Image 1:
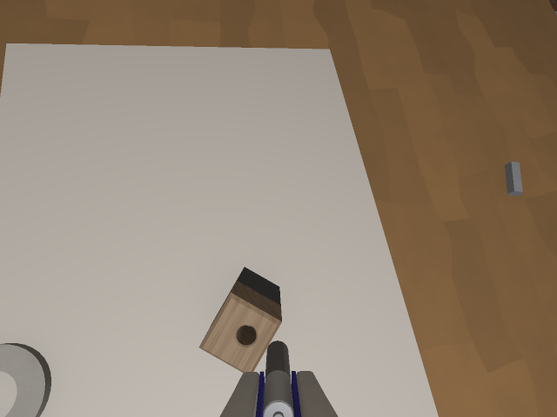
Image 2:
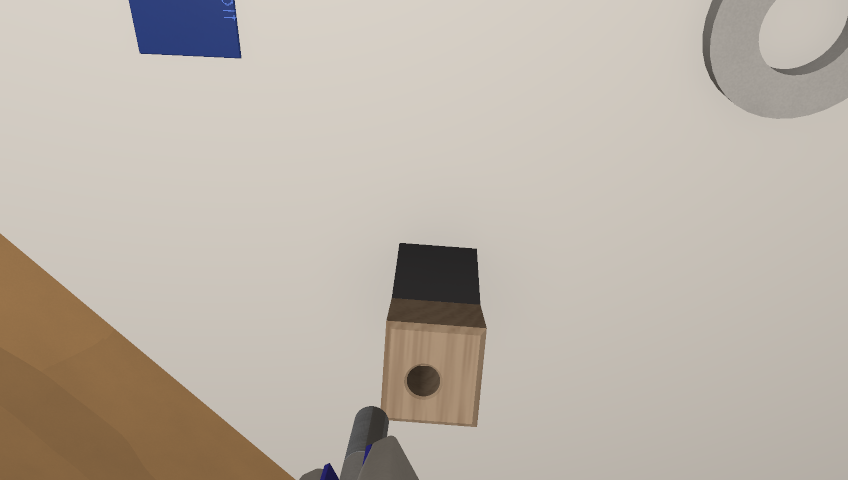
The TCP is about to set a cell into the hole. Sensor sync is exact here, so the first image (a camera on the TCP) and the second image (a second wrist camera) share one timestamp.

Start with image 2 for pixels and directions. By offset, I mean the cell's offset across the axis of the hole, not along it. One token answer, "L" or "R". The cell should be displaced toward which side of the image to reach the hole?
R

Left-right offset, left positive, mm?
14.6 mm

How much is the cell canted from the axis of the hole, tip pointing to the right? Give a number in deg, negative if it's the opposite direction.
-0.3

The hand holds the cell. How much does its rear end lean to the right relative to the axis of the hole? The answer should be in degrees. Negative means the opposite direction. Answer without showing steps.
+0.3

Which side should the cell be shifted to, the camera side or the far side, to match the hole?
The camera side, 8.3 mm.

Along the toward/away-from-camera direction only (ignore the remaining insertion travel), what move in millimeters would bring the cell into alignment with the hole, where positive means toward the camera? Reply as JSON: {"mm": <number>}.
{"mm": 8.3}

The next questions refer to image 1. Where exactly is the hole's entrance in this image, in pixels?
(246, 335)

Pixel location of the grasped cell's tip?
(277, 351)

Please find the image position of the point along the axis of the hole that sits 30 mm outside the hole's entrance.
(239, 366)

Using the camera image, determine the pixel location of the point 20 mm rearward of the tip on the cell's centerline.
(277, 374)

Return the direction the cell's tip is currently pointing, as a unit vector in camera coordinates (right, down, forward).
[-0.01, 0.01, 1.00]

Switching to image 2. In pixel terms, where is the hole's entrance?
(423, 381)

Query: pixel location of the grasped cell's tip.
(371, 421)

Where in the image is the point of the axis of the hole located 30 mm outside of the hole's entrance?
(421, 426)

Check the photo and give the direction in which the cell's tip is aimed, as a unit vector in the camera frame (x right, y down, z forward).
[0.01, -0.19, 0.98]

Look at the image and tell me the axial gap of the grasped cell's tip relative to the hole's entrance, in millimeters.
14.9

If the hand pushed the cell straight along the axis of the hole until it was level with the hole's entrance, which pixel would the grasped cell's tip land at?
(376, 399)

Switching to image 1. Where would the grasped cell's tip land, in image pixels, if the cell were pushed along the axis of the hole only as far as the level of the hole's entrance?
(277, 337)
